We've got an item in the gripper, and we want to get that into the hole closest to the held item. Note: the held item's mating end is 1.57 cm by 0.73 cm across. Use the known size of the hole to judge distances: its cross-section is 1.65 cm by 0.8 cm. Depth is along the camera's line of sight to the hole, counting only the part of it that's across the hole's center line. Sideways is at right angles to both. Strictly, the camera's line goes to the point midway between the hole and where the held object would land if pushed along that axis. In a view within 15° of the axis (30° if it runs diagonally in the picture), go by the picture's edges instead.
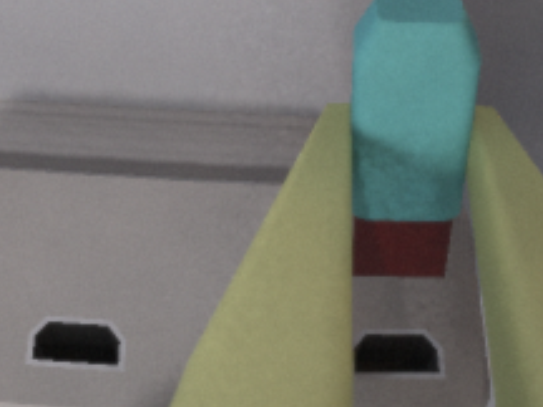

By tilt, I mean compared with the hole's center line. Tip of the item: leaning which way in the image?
Right
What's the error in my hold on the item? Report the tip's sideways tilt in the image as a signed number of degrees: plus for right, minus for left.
13°
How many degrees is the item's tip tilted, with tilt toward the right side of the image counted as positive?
13°
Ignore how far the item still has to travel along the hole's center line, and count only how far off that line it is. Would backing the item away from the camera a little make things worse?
Yes
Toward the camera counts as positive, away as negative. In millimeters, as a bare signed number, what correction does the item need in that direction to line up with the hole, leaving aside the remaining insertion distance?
5.1
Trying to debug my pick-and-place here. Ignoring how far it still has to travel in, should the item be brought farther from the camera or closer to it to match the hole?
Closer
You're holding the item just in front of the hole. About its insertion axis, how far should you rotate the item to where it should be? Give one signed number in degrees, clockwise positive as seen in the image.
-4°
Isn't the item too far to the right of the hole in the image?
No
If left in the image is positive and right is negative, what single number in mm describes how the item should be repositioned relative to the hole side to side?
-6.8 mm
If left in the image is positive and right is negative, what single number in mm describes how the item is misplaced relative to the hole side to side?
+6.8 mm
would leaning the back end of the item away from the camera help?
no
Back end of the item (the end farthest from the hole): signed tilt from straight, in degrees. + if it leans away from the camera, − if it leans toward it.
13°
